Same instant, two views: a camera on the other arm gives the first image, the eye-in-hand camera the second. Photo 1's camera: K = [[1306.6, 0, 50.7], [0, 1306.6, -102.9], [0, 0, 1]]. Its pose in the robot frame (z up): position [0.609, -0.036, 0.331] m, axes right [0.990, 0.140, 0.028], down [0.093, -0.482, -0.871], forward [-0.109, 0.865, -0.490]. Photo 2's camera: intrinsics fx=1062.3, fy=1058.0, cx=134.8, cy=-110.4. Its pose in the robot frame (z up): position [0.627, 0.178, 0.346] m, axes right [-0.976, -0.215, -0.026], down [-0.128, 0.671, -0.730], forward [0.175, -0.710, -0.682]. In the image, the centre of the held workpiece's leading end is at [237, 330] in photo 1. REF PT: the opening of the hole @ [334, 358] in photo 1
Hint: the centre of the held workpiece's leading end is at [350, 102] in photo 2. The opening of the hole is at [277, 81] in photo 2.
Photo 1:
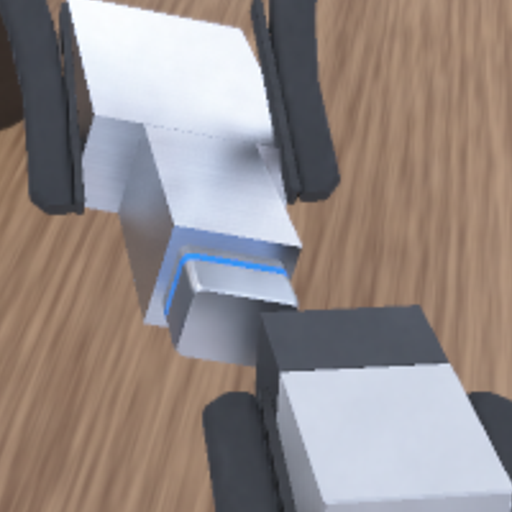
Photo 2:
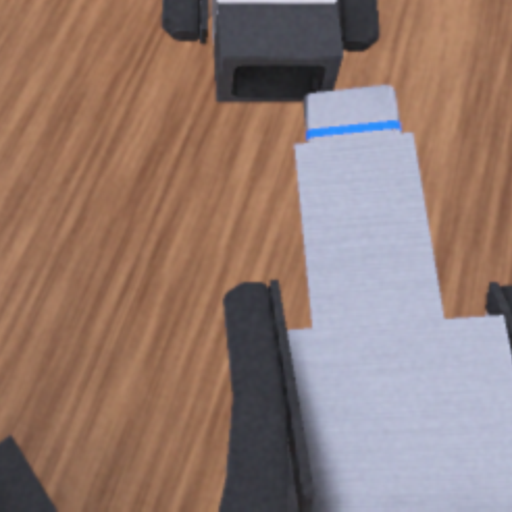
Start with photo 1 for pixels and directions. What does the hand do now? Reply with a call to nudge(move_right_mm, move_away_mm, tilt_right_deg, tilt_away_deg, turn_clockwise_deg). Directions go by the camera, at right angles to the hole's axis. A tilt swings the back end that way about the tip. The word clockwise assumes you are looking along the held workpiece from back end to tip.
nudge(9.7, 4.6, 1, -2, 14)
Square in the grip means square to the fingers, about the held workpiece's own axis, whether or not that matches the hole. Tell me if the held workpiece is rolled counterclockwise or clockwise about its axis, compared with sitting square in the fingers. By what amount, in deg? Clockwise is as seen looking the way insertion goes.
Counterclockwise, 15 deg
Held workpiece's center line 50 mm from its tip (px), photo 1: [168, 125]
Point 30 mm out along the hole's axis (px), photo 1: [275, 208]
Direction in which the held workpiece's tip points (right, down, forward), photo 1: [0.08, 0.32, -0.94]
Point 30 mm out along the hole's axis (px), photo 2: [295, 273]
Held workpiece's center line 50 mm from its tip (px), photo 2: [399, 468]
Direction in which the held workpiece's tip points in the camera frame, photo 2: [0.00, -0.81, 0.59]
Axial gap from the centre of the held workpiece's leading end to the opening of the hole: 4.2 mm
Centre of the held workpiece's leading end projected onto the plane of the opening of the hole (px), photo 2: [346, 78]
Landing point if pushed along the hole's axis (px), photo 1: [245, 354]
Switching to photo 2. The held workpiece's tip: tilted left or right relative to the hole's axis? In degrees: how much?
0 deg
